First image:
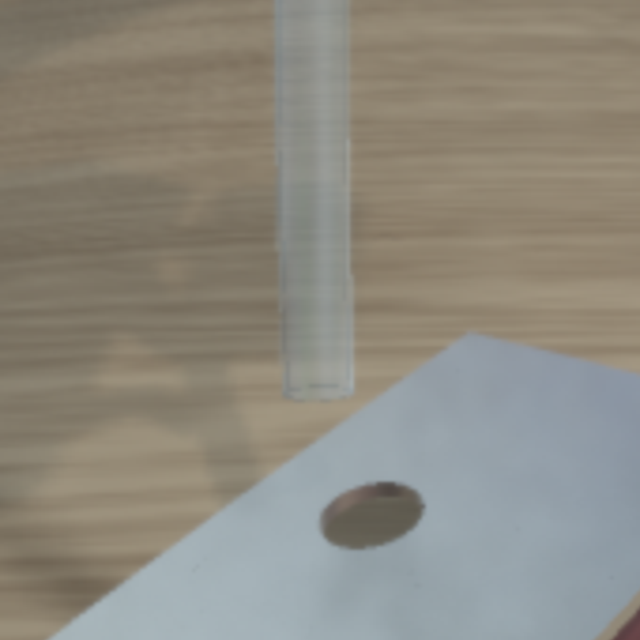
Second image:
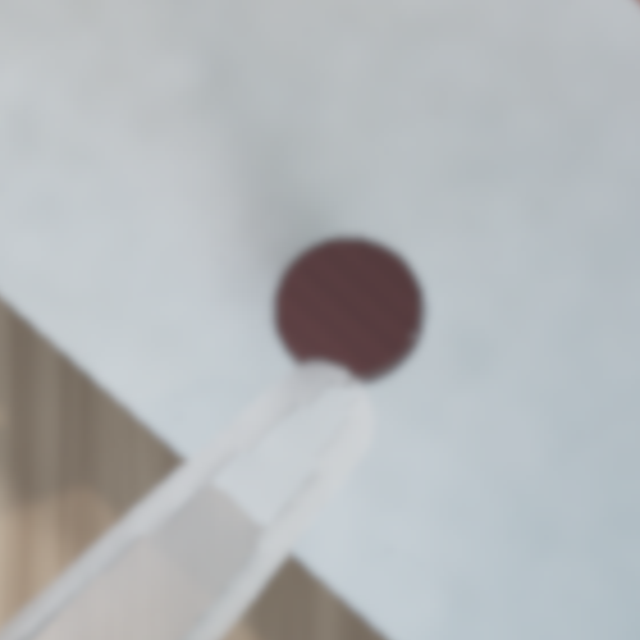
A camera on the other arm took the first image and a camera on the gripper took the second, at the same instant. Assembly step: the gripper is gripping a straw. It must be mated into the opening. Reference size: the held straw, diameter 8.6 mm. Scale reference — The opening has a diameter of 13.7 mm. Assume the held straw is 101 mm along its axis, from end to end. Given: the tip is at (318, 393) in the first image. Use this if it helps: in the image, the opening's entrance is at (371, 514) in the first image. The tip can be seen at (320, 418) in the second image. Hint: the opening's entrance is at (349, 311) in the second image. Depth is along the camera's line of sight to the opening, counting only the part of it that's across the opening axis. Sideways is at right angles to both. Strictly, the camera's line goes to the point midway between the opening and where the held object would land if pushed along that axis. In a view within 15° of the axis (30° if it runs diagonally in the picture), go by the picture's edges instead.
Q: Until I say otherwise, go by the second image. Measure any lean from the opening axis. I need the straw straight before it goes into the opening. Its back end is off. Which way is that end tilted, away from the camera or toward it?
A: Toward the camera.
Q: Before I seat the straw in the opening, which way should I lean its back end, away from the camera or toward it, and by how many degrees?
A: Away from the camera, by 15 degrees.
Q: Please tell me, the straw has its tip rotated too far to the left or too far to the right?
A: Too far to the right.
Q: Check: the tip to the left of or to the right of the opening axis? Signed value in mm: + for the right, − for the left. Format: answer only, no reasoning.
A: -5.4
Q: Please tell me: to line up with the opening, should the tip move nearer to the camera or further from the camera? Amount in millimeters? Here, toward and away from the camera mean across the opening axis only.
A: 1.6 mm nearer
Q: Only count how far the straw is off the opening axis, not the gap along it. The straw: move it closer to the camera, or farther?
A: Closer
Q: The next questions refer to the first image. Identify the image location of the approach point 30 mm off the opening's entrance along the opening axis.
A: (315, 300)
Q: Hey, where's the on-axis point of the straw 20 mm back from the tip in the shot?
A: (313, 228)
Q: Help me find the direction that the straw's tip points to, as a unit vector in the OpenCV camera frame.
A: [0.00, 0.95, 0.30]
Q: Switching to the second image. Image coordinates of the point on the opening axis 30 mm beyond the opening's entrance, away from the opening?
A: (406, 448)
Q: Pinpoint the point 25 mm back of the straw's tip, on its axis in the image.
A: (252, 491)
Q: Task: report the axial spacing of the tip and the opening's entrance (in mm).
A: 15.8
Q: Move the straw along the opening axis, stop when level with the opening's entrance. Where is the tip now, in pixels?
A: (297, 349)
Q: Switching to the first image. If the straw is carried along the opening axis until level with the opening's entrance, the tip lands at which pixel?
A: (346, 497)
